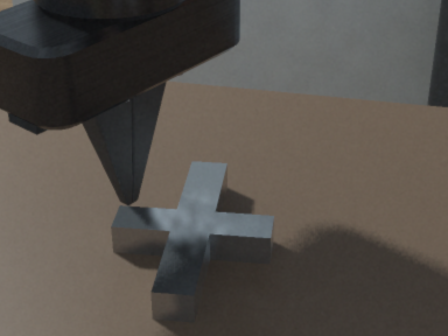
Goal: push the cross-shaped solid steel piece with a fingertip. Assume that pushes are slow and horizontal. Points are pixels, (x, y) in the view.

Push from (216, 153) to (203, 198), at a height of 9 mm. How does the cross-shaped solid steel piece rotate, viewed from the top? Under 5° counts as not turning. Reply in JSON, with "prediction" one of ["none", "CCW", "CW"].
{"prediction": "none"}
